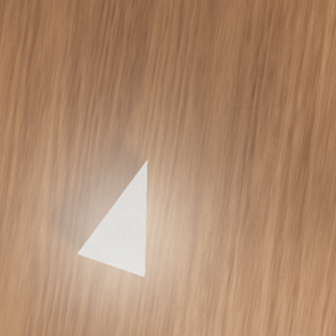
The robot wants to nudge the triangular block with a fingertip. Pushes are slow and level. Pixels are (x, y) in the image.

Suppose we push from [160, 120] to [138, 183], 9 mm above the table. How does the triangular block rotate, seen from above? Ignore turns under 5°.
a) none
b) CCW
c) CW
a
